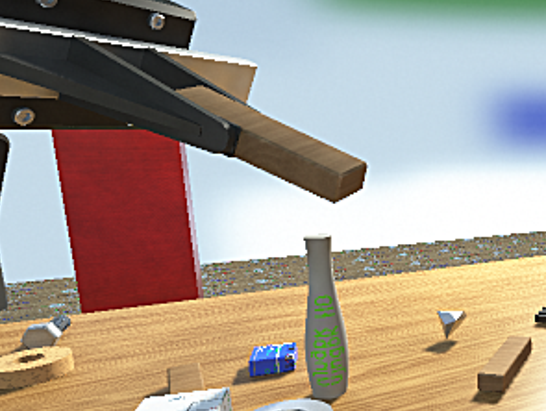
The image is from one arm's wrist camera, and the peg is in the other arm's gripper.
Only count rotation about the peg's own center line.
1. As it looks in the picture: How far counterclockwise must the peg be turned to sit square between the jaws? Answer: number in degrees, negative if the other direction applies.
-14

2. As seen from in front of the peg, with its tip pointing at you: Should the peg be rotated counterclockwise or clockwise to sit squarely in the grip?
clockwise

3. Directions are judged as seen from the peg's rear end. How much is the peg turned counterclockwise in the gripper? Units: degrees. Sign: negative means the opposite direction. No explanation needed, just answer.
-14
